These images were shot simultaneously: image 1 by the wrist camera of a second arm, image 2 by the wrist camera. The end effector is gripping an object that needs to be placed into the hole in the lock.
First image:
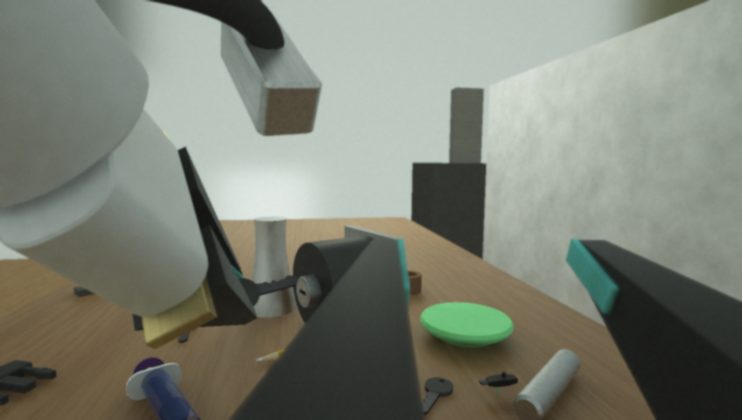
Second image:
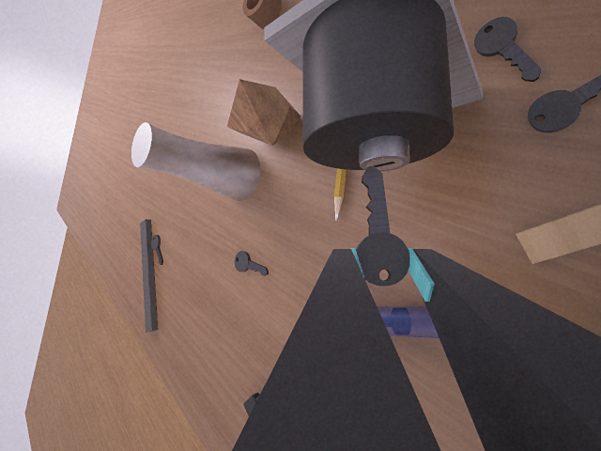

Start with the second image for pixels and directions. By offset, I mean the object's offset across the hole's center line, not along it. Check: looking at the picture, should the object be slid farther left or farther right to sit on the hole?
Farther right
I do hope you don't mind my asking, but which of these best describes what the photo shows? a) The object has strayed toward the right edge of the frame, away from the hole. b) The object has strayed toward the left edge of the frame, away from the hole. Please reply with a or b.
b
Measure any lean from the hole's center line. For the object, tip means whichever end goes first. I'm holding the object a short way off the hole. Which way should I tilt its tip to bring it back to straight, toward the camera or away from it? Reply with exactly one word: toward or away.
away
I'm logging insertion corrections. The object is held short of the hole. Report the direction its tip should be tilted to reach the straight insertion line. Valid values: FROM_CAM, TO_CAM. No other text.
FROM_CAM
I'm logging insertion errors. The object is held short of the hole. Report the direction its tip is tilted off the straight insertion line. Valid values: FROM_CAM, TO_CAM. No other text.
TO_CAM
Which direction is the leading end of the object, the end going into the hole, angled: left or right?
left
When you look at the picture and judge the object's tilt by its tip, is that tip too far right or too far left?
The tip is too far left.
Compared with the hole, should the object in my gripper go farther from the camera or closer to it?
It should go farther from the camera.
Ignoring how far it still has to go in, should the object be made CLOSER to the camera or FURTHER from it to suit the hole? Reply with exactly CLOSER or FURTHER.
FURTHER
